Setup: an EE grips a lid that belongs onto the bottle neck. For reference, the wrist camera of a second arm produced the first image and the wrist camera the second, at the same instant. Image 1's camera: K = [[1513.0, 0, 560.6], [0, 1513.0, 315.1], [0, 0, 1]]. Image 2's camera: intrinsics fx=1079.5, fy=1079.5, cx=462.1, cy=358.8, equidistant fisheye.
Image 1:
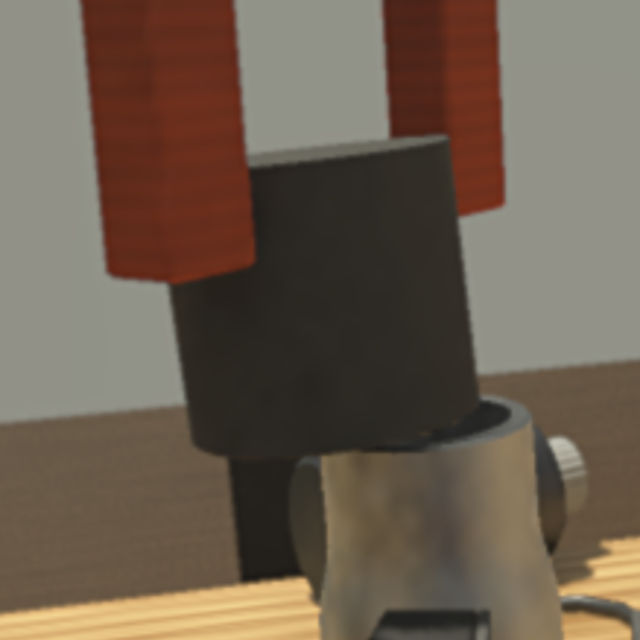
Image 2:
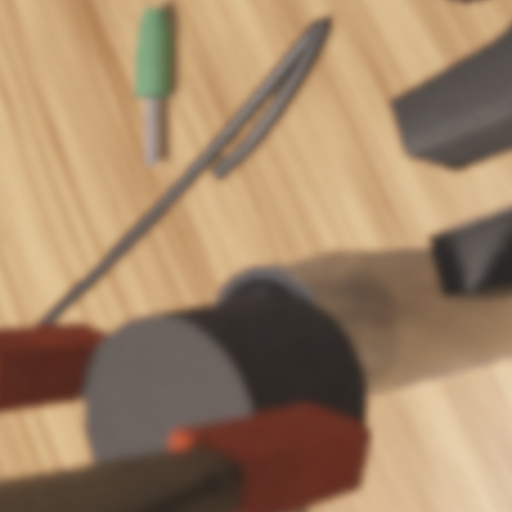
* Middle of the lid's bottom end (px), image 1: (337, 420)
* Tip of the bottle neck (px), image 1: (425, 419)
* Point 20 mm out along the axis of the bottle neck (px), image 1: (406, 192)
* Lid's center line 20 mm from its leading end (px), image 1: (306, 191)
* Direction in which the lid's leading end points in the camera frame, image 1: [0.11, 0.98, 0.17]
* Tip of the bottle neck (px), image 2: (262, 337)
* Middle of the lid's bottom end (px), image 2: (284, 391)
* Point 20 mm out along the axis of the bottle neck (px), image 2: (158, 353)
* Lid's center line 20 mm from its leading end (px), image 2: (182, 423)
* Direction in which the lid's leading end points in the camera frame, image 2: [0.43, -0.15, 0.89]
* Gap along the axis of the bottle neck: 1 mm
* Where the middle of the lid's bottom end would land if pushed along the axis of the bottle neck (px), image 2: (287, 391)
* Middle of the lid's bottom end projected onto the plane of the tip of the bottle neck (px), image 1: (338, 428)
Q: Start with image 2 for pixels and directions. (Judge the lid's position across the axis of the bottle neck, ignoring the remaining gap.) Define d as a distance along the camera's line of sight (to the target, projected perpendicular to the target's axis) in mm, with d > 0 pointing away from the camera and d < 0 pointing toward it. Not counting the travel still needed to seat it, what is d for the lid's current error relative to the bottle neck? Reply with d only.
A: -2
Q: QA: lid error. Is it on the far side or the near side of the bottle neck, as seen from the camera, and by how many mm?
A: Near side, 2 mm
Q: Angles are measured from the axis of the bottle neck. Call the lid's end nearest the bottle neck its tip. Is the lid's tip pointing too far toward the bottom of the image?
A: No
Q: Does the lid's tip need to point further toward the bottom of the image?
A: Yes
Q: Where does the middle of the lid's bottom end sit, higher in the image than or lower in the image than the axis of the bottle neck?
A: Lower
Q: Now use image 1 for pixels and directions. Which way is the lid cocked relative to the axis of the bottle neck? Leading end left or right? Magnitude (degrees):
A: Right, 2°
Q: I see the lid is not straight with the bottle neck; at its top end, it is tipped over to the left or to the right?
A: It is tipped to the left.
